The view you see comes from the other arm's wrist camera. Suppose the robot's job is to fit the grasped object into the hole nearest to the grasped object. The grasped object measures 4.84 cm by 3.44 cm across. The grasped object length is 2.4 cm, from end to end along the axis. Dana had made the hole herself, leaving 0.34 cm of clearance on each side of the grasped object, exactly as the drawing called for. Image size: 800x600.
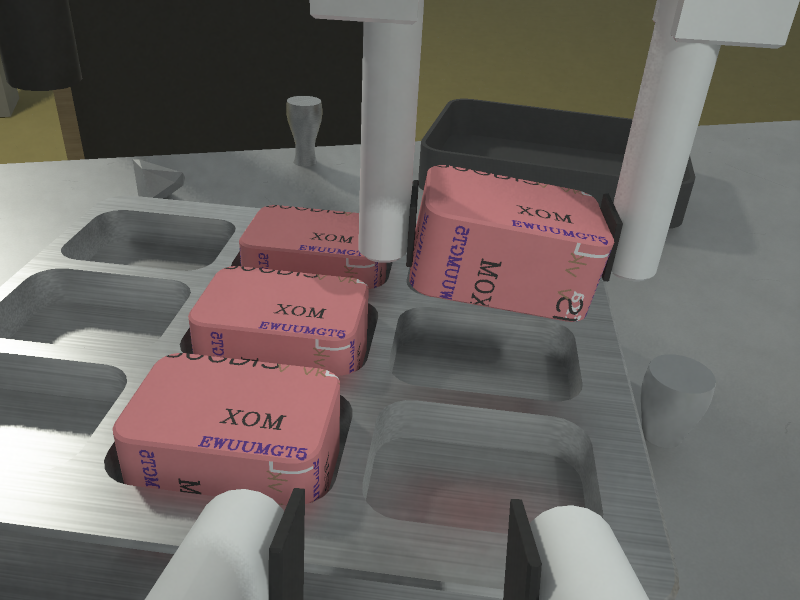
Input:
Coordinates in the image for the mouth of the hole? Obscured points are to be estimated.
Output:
[485, 350]

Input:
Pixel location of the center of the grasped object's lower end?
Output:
[495, 278]

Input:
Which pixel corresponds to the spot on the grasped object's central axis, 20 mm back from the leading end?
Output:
[513, 214]

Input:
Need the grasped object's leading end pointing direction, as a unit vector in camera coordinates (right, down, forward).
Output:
[-0.17, 0.83, 0.53]

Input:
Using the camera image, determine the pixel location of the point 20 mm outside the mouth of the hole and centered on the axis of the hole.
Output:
[493, 292]

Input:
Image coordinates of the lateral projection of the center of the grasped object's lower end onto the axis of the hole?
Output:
[495, 280]

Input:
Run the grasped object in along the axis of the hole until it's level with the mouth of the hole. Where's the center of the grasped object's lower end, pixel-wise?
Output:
[485, 347]

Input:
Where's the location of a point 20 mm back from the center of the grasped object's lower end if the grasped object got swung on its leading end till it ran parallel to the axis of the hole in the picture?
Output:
[504, 213]

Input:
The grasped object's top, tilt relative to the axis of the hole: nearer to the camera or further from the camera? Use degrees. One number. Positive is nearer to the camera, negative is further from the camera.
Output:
-1

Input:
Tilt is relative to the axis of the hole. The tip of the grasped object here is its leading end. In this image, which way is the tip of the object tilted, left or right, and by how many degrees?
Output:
Left, 7 degrees

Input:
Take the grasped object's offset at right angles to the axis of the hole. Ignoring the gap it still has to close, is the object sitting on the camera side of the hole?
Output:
No

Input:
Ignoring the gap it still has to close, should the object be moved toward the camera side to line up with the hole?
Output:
Yes

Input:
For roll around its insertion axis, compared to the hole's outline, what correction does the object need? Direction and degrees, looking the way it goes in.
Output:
Clockwise 3°

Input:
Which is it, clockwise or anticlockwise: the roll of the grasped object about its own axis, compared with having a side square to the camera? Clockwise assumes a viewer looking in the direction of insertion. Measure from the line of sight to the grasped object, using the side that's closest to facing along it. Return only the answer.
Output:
Anticlockwise

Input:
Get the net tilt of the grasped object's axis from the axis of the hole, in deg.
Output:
7°
